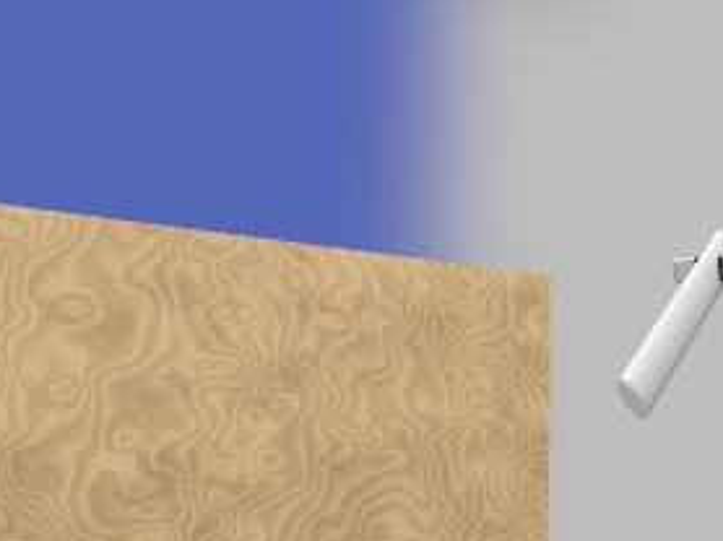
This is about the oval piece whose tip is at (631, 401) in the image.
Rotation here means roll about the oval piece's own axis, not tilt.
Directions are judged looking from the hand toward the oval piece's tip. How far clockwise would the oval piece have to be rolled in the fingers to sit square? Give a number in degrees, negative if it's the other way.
-9.4

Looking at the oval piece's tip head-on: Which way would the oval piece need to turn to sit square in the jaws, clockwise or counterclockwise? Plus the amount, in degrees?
clockwise, 9.4°

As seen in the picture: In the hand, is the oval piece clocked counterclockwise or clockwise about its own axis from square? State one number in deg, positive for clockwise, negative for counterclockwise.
-9.4

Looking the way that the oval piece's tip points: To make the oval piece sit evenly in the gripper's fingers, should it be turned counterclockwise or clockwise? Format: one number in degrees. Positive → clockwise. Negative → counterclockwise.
-9.4
